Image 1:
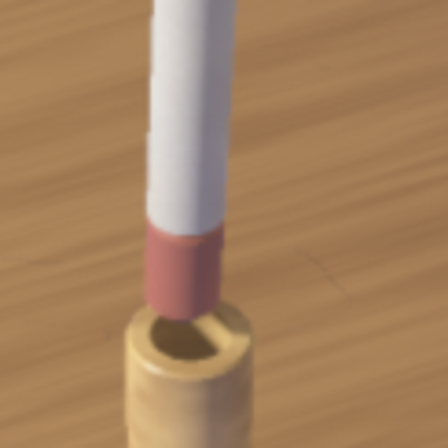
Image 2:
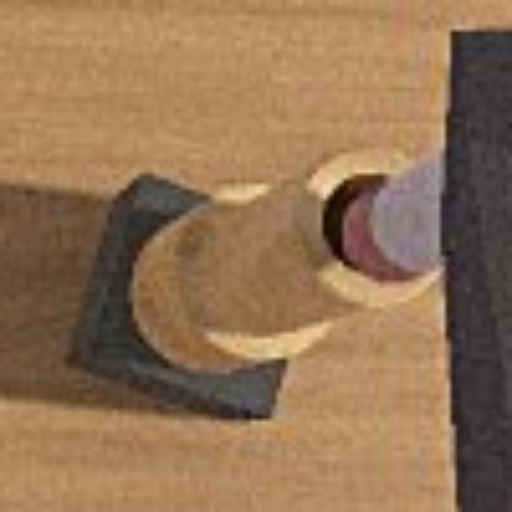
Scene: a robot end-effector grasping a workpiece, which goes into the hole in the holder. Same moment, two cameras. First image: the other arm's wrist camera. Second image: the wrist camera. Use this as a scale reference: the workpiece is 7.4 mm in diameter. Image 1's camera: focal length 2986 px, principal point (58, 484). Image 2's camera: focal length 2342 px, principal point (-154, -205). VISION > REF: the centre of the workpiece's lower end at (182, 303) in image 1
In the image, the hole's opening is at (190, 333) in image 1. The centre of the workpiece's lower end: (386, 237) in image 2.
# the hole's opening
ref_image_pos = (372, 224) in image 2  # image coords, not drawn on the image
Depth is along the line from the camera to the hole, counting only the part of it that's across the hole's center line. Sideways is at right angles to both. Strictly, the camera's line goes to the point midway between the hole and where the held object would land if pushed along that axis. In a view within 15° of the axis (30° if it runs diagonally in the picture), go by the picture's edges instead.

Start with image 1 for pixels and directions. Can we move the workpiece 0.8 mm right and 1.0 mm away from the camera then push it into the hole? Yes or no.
No. That move goes the wrong way. Move the workpiece 0.8 mm right and 1.0 mm towards the camera. Then slide it straight in.
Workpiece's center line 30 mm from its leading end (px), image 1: (193, 50)
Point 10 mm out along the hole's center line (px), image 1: (190, 255)
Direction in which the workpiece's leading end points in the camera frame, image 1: [0.00, 0.72, 0.69]
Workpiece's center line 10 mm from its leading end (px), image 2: (416, 223)
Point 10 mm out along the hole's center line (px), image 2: (406, 210)
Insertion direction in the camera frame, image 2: [-0.03, 0.28, 0.96]
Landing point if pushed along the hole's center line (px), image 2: (377, 241)
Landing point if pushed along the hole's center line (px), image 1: (182, 326)
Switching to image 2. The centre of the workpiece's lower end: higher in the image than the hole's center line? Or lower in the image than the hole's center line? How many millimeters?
Lower, 1.3 mm
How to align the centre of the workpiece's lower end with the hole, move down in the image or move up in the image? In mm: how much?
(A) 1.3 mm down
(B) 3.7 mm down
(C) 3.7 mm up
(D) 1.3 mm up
D
